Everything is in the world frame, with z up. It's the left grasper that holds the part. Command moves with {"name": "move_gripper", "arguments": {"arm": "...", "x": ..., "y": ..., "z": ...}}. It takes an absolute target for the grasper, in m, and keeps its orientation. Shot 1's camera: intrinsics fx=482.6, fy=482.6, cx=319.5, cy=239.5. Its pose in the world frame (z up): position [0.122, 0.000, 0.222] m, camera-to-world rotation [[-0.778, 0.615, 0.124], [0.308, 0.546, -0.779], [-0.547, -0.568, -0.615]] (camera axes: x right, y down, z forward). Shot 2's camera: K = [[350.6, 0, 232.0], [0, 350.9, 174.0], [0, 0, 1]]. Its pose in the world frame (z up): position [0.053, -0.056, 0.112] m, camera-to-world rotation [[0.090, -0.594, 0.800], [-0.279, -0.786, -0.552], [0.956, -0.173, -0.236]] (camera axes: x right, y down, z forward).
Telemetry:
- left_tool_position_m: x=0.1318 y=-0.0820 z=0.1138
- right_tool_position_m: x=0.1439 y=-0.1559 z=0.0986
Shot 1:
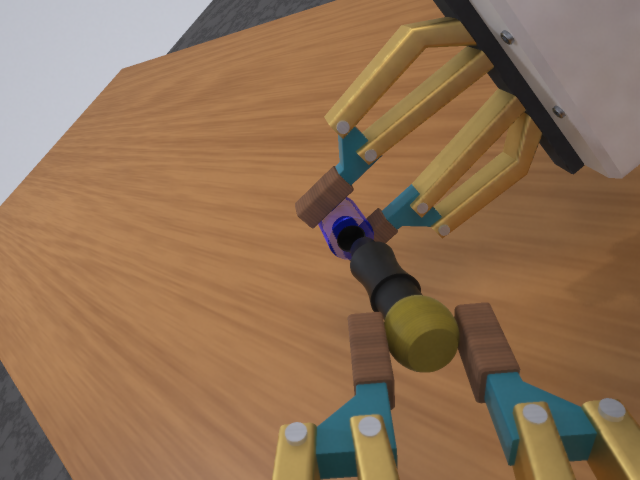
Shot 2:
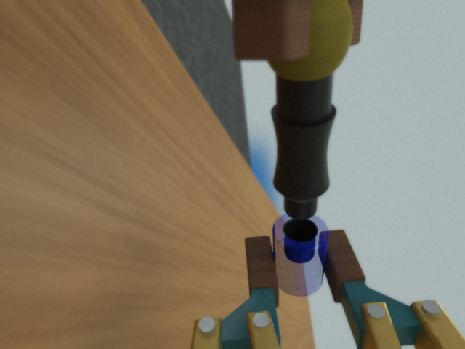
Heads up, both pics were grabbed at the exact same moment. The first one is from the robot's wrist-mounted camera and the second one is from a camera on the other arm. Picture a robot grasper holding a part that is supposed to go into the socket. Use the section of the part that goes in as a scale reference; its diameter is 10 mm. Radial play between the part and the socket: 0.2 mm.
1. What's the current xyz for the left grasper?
x=0.1318 y=-0.0820 z=0.1138
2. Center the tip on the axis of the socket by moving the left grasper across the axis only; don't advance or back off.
{"name": "move_gripper", "arguments": {"arm": "left", "x": 0.1336, "y": -0.0821, "z": 0.1143}}
